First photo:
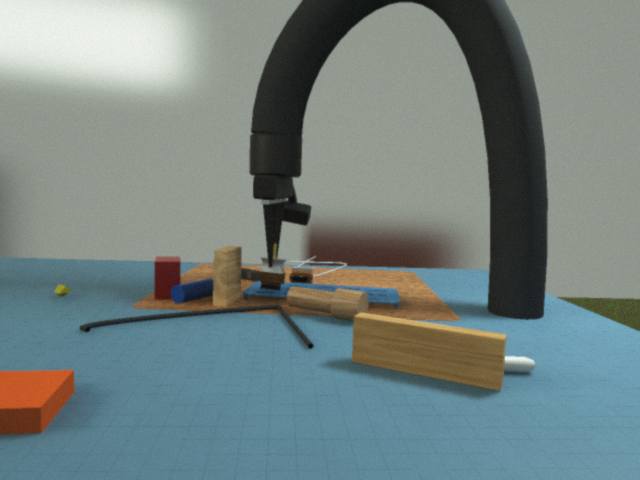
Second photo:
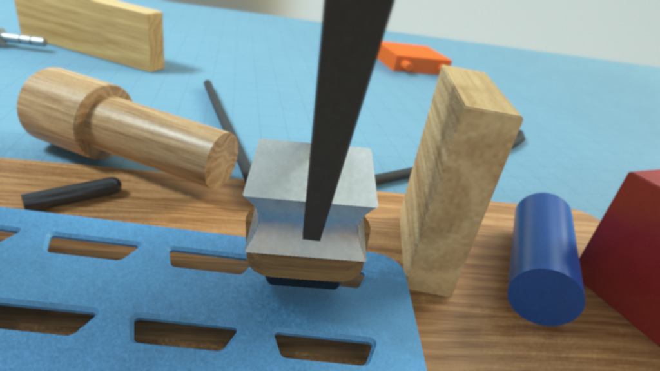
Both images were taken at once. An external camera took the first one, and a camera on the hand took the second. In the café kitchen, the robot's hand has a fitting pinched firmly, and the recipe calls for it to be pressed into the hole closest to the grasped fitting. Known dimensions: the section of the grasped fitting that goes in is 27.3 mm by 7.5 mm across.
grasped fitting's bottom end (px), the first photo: x=270, y=289
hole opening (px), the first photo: x=264, y=292
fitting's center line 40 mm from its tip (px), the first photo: x=273, y=259
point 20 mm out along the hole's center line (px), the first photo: x=264, y=277
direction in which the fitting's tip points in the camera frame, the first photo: [-0.10, 0.99, 0.00]
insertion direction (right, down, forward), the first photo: [-0.04, 0.99, 0.11]
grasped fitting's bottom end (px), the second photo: x=303, y=278
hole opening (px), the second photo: x=325, y=273
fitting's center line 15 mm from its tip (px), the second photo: x=306, y=244
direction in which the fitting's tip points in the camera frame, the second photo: [-0.10, 0.80, 0.59]
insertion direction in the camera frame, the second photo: [-0.15, 0.86, 0.49]
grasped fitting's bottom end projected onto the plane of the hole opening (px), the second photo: x=302, y=286
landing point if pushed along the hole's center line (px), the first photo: x=270, y=291

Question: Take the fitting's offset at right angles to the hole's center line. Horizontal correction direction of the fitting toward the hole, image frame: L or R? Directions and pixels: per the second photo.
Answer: R

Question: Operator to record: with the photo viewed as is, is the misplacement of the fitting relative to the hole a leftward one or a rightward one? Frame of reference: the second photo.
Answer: Leftward

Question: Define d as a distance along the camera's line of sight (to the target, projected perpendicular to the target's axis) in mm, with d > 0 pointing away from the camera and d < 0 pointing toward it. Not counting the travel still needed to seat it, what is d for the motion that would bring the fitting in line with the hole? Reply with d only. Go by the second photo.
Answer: 7.9

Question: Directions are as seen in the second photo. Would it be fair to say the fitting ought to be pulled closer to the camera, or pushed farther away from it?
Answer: pushed

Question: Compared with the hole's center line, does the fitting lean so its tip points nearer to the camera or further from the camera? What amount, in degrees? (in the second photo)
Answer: further, 7°

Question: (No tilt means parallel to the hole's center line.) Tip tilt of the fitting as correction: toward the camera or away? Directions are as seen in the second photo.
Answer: As correction, the tip should be tilted 7° toward the camera.
